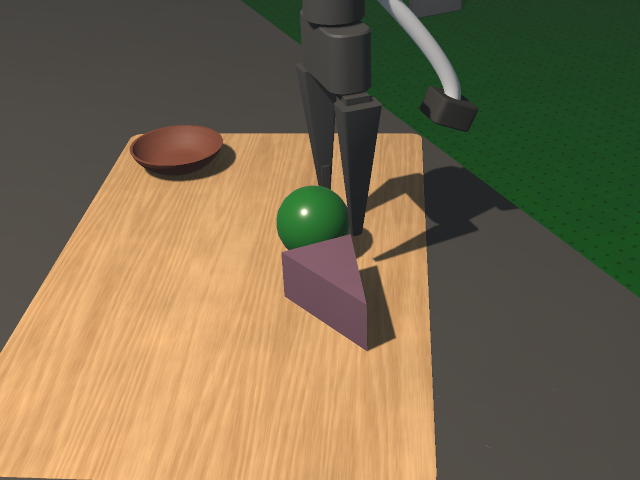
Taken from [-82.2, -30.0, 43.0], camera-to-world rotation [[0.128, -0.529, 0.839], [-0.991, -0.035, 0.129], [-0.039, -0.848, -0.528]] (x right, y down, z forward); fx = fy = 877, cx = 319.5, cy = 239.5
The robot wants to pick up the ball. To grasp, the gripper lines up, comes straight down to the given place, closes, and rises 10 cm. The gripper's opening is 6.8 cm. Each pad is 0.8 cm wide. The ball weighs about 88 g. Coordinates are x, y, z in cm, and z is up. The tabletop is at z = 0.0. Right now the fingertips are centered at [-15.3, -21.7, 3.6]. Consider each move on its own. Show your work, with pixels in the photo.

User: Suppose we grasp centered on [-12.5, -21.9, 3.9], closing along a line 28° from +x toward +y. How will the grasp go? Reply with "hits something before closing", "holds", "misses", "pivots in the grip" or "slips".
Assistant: Open fingertips: [333, 181] and [360, 214]
Their height above the table: 3.9 cm
Way in: clear.
Between the pads: nothing. They close 0.4 cm to the side of it.
Answer: misses

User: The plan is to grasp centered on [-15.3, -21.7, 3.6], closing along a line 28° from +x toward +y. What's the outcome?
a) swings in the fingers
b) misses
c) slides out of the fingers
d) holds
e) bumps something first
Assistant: Open fingertips: [326, 197] and [354, 232]
Their height above the table: 3.6 cm
Way in: clear.
The fingers overlap it by 2.2 cm from their tips.
They meet a corner or a slope.
That's too steep for friction to hold.
Answer: c

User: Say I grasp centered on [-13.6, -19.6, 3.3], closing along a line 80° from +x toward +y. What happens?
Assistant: Open fingertips: [284, 203] and [355, 212]
Their height above the table: 3.3 cm
Way in: clear.
The fingers overlap it by 2.4 cm from their tips.
They meet a corner or a slope.
That's too steep for friction to hold.
Answer: It slips out as the fingers close.

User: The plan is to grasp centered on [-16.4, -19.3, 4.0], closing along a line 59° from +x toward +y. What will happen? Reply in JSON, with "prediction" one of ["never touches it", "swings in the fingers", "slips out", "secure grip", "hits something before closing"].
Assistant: Open fingertips: [282, 206] and [343, 228]
Their height above the table: 4.0 cm
Way in: clear.
The fingers overlap it by 2.6 cm from their tips.
Width at the pads: 6.2 cm
Once gripped, the pads press on it about 10° from head-on.
Weight: about 88 g
Center of mass: [313, 222], 0.2 cm horizontally from the middle of where it's gripped
The pads can hold that.
Answer: {"prediction": "secure grip"}
